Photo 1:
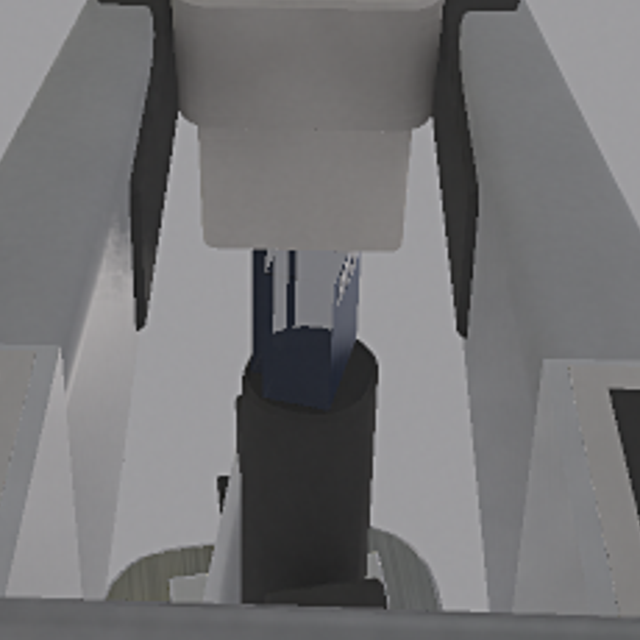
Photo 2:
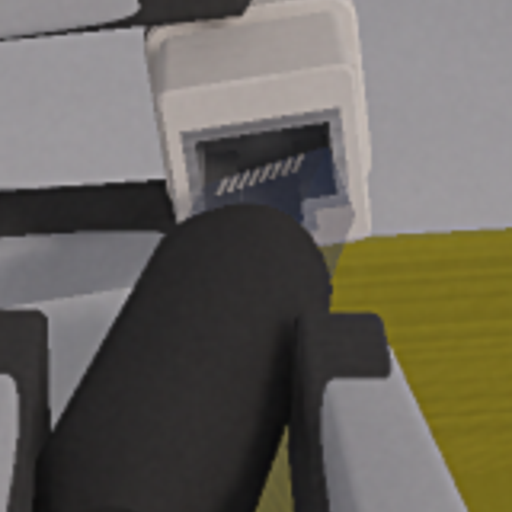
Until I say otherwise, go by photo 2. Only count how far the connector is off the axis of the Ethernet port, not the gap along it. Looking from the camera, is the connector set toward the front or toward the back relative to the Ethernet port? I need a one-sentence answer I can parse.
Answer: It is set toward the front.
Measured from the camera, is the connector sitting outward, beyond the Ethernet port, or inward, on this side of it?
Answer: Inward
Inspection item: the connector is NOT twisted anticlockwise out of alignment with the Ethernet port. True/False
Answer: False
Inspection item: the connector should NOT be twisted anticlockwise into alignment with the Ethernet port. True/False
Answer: True
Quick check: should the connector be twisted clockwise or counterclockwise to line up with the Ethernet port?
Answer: clockwise
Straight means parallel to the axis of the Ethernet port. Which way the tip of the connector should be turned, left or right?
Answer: It should be turned to the left.
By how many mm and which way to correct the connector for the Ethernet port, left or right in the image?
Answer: 0.9 mm left
